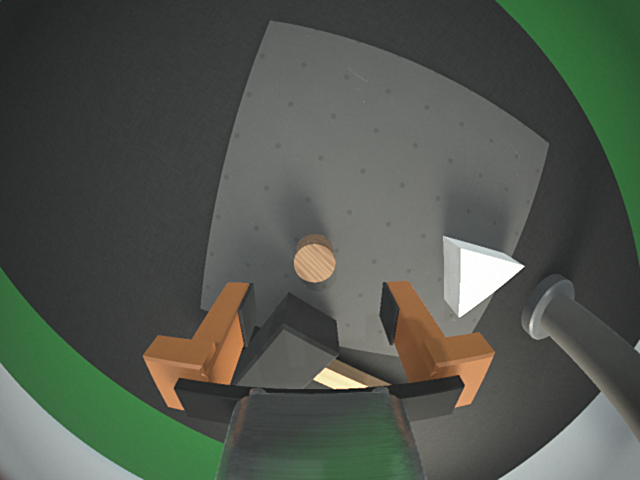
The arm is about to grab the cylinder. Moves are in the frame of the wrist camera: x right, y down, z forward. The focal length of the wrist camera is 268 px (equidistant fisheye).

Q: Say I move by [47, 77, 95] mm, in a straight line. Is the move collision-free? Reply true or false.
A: false

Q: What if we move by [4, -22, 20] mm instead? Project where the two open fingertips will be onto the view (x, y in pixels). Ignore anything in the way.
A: [269, 255] and [380, 254]

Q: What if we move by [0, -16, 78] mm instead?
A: [278, 258] and [359, 257]

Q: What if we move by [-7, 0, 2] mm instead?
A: [244, 298] and [367, 298]

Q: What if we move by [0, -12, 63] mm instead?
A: [275, 265] and [362, 264]

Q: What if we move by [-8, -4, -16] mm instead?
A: [231, 297] and [372, 297]

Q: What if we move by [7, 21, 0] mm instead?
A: [271, 337] and [392, 335]

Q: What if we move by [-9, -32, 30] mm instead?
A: [251, 238] and [356, 237]

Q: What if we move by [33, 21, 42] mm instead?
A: [319, 317] and [411, 313]
